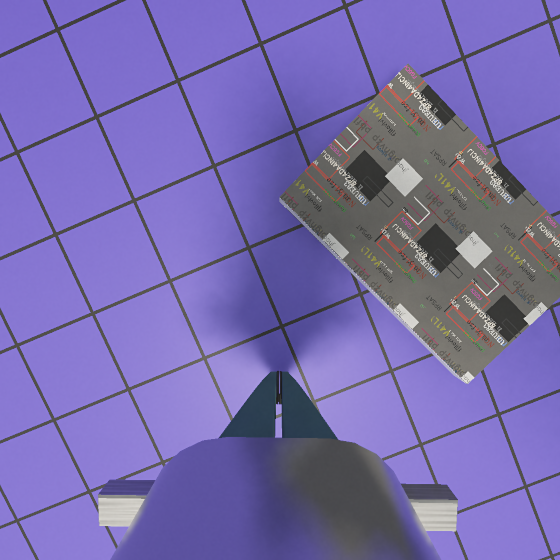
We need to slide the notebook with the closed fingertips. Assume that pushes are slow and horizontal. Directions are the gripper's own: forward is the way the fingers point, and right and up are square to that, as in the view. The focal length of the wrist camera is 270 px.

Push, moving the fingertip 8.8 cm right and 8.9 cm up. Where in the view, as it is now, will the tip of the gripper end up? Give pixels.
(436, 223)

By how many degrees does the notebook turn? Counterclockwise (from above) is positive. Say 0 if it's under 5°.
0
